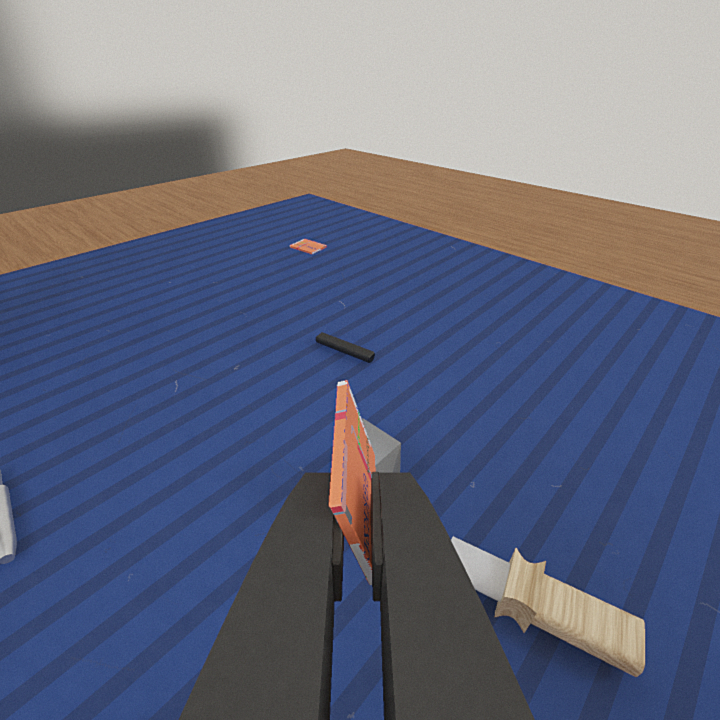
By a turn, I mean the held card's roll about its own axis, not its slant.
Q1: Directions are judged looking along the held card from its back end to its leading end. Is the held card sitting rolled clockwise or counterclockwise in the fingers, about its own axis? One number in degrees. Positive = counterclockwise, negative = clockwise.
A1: +16
